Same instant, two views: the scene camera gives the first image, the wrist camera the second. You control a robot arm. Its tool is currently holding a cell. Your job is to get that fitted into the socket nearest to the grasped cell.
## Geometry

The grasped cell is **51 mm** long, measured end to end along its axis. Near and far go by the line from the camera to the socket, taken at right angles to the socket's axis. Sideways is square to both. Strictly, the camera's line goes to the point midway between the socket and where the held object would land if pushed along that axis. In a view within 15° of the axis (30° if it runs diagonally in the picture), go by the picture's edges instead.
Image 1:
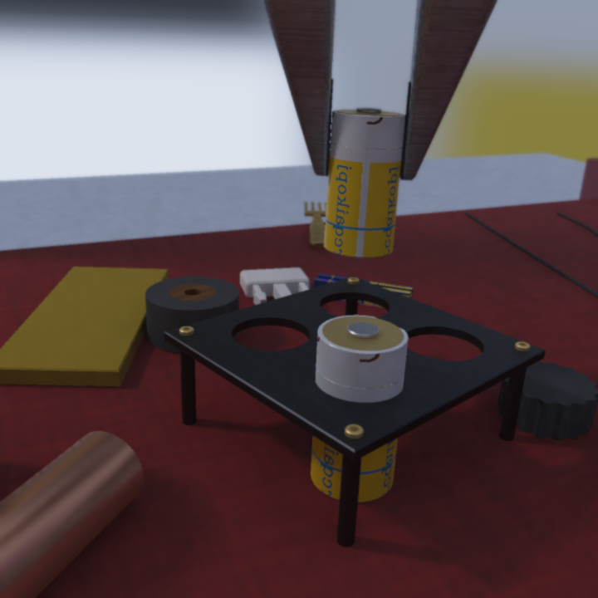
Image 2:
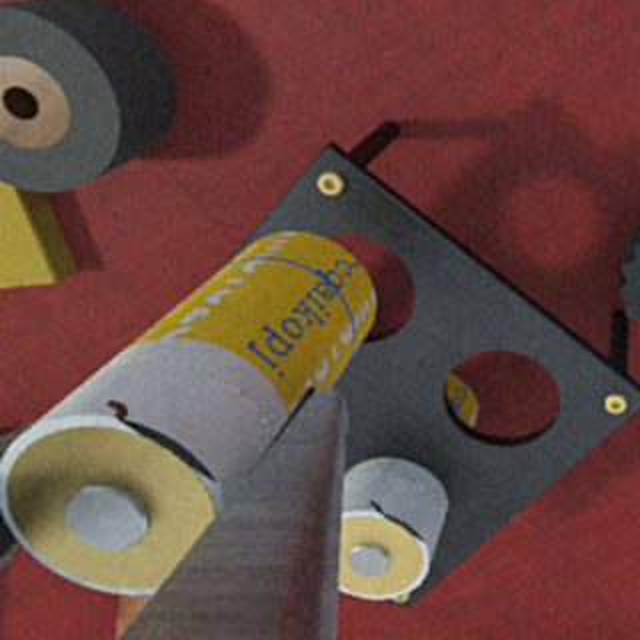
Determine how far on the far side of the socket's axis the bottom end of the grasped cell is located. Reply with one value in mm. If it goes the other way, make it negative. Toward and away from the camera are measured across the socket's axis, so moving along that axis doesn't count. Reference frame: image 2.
-7.7
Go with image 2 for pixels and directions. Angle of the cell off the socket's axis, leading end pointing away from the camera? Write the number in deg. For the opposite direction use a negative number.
1.7
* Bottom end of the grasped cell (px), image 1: (358, 248)
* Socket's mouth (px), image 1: (354, 305)
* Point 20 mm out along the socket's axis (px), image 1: (358, 254)
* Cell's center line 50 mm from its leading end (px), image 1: (368, 112)
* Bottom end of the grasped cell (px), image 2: (304, 296)
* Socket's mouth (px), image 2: (352, 290)
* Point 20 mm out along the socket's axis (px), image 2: (311, 345)
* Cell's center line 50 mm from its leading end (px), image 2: (112, 511)
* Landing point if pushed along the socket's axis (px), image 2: (345, 248)
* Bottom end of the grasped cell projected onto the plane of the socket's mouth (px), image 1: (354, 295)
